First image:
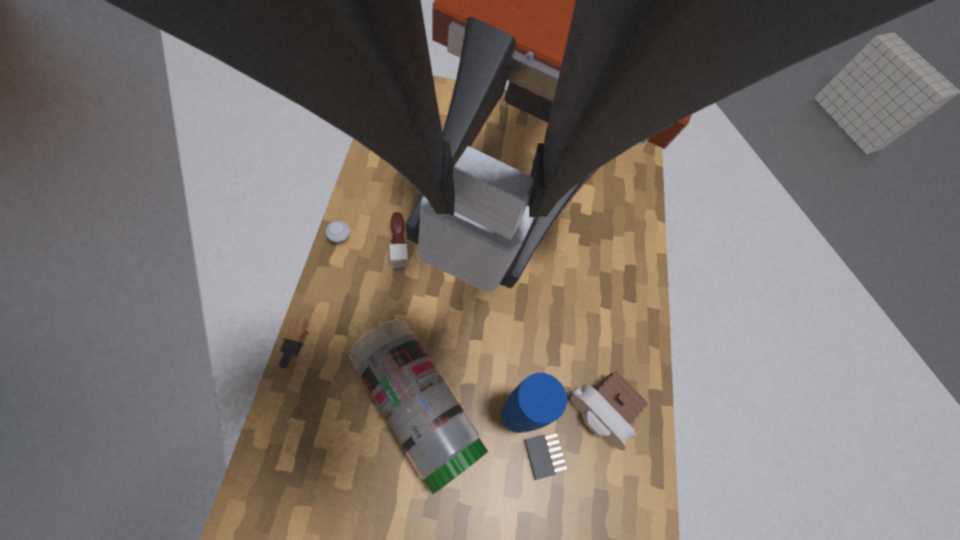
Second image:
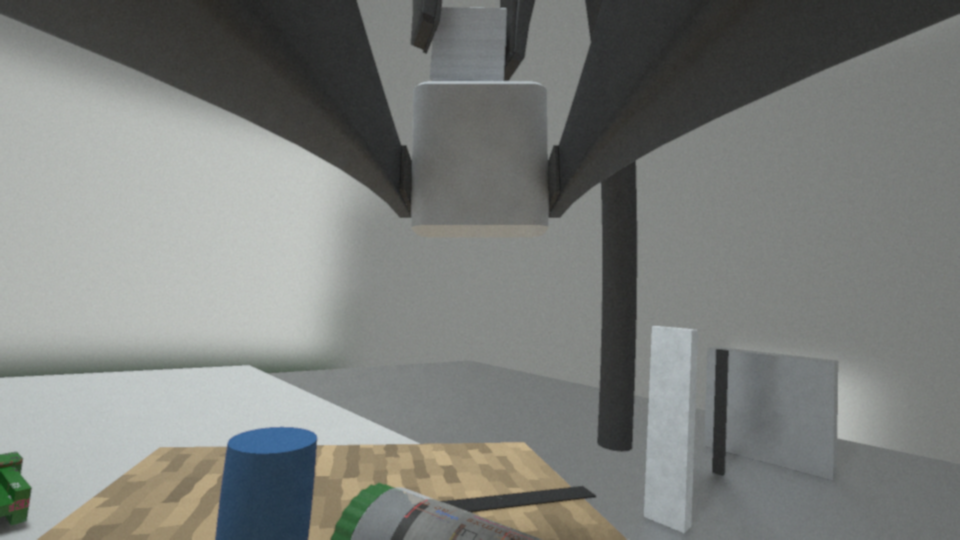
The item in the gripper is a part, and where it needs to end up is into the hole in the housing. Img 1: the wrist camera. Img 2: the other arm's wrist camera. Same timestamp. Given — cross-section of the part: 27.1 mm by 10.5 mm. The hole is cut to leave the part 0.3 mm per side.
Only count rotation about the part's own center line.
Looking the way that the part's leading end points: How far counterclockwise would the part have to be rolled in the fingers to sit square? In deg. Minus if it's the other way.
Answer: +25
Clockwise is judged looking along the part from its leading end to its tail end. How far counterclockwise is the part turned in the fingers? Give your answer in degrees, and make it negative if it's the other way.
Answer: +25
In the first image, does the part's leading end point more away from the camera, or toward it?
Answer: away
